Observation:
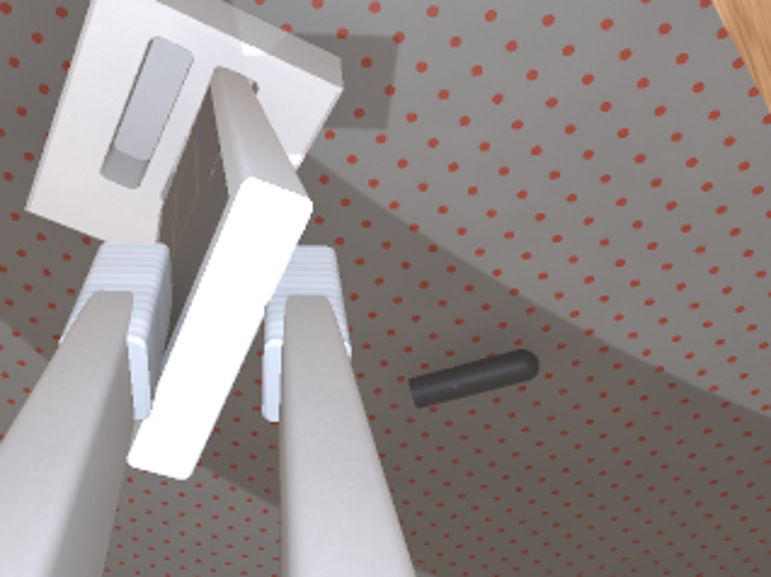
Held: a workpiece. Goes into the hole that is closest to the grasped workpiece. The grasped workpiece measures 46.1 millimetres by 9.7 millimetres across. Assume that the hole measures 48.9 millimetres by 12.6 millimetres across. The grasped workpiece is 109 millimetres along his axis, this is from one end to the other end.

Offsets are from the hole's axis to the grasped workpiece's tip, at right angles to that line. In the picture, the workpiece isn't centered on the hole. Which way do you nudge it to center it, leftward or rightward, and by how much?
Rightward, 1 mm

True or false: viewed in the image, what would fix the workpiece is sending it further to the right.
True

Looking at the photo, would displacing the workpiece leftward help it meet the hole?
No

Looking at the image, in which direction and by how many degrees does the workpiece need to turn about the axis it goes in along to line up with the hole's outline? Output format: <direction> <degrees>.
clockwise 2

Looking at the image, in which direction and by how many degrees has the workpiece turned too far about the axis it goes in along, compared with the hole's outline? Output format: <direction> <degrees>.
counterclockwise 2

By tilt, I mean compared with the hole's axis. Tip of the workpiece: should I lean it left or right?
Right.

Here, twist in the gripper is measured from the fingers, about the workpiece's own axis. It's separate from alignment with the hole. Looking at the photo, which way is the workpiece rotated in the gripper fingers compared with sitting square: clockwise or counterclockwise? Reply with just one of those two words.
clockwise

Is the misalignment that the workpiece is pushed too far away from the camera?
No

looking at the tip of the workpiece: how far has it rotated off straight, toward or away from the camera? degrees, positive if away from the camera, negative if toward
+16°

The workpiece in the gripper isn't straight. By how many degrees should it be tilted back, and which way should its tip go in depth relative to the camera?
16°, tip toward the camera
